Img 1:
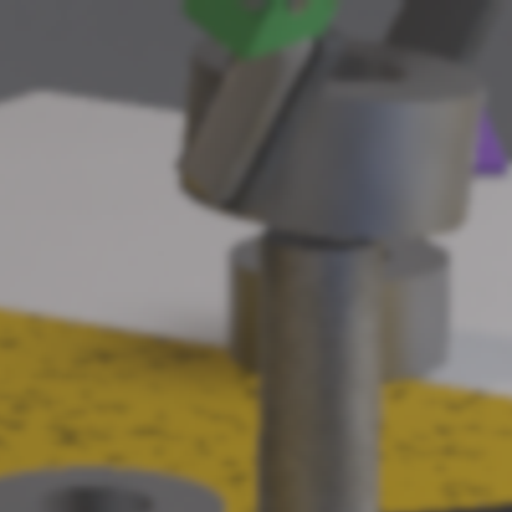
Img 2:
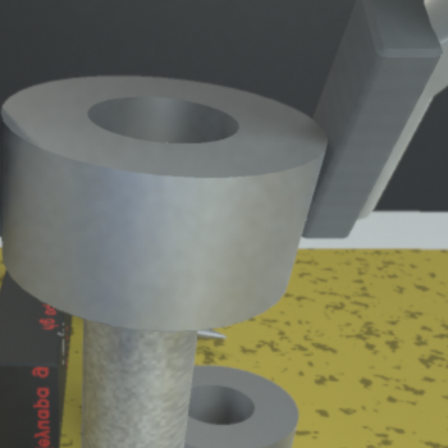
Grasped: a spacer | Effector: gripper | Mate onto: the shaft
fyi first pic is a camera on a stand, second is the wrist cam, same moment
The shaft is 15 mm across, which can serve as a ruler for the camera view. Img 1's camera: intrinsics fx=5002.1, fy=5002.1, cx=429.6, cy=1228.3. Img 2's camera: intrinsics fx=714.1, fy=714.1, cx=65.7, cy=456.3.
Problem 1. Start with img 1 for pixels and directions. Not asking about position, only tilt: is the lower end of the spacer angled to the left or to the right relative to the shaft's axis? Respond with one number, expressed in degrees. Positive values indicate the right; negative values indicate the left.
-6
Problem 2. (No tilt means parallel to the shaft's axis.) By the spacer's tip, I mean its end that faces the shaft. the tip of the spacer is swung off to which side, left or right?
left
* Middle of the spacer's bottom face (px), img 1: [322, 201]
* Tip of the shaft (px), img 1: [321, 235]
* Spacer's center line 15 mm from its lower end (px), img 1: [337, 76]
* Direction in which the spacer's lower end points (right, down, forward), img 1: [-0.12, 0.90, 0.41]
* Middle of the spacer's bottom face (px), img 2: [144, 258]
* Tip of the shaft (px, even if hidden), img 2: [142, 289]
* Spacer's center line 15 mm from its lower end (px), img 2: [161, 130]
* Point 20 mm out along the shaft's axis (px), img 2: [154, 117]
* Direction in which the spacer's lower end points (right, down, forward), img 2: [-0.05, 0.75, 0.66]
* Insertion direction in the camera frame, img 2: [0.00, 0.80, 0.59]
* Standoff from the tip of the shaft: 4.1 mm
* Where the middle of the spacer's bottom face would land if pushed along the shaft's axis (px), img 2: [142, 289]
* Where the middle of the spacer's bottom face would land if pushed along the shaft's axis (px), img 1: [322, 235]
